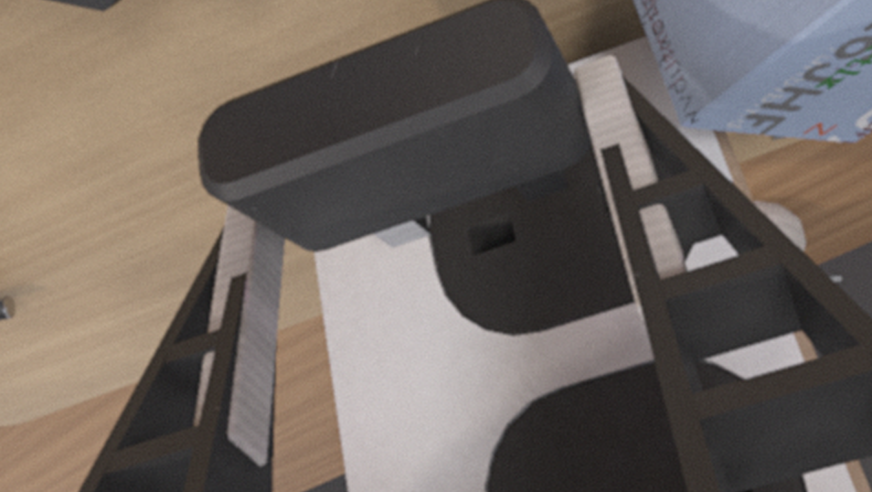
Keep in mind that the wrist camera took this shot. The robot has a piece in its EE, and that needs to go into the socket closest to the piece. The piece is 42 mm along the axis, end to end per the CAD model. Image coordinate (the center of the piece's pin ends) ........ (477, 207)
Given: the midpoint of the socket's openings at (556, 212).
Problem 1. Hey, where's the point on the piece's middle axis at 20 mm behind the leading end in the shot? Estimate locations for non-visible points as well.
(429, 160)

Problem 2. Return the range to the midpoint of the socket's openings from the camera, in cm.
15.0 cm

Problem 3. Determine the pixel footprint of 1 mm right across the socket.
6.3

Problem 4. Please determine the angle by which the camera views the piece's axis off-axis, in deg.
26

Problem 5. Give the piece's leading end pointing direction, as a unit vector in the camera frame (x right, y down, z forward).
[0.33, 0.42, 0.85]

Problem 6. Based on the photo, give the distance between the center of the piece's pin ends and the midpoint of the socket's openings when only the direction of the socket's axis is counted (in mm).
9.7

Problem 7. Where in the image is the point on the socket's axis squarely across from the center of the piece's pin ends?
(540, 192)

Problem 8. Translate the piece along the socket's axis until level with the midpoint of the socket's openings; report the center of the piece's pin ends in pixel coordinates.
(496, 226)

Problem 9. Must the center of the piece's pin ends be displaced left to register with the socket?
no

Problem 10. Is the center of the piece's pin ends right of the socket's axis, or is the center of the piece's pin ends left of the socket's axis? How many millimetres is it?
9.8 mm left

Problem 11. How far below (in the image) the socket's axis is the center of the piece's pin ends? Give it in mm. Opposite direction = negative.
1.3

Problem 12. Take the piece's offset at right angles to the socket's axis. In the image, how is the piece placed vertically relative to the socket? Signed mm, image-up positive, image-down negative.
-1.3 mm

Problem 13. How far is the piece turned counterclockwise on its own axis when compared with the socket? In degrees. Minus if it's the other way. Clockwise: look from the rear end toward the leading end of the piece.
0

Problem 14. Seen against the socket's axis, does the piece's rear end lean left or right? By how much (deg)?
0°

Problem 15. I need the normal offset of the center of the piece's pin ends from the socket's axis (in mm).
9.9
